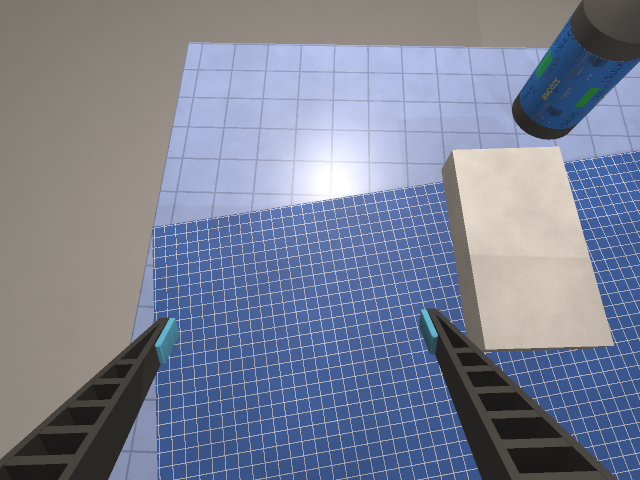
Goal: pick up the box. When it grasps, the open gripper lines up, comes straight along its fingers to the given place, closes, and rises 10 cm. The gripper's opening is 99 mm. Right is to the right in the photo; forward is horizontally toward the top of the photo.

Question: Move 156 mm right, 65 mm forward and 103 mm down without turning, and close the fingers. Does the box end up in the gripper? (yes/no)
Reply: yes

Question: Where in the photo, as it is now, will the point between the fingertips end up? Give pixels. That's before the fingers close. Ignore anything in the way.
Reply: (528, 249)

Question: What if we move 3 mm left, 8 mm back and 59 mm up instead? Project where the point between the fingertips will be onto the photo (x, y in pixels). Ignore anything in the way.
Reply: (270, 320)

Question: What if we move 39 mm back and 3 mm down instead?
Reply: (297, 425)

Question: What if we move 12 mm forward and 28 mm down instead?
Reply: (302, 305)

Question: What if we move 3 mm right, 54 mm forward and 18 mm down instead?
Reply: (309, 217)

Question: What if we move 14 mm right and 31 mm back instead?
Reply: (333, 402)

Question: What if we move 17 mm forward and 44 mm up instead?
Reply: (290, 248)
